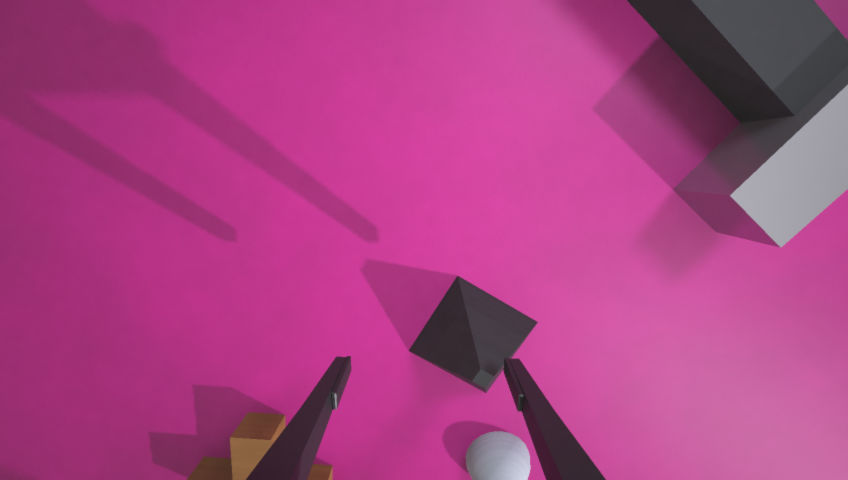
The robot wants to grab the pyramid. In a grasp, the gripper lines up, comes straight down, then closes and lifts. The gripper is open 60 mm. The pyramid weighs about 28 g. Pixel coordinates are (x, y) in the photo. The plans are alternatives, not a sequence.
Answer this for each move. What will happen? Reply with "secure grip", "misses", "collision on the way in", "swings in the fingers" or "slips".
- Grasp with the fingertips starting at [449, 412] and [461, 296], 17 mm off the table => slips
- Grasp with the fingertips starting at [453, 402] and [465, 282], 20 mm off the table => slips
